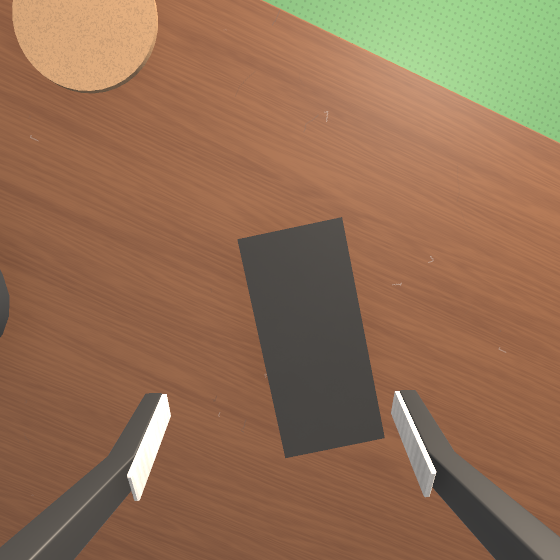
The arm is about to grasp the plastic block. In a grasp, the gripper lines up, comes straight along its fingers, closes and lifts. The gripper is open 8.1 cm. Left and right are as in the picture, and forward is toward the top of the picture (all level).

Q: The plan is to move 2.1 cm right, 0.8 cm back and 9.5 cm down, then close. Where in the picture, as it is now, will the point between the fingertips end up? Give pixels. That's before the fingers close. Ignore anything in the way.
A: (312, 350)

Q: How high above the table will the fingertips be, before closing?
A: 4.5 cm

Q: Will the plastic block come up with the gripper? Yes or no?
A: Yes

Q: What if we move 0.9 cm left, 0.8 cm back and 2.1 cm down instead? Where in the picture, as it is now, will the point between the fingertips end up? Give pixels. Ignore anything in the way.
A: (260, 398)

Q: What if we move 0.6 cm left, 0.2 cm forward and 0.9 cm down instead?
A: (266, 386)

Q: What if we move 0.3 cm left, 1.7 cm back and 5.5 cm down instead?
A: (273, 387)

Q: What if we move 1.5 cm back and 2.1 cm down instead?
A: (280, 415)

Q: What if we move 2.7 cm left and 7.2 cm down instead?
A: (233, 347)

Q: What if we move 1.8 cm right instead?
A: (331, 403)

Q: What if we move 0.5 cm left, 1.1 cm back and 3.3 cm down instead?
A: (268, 394)
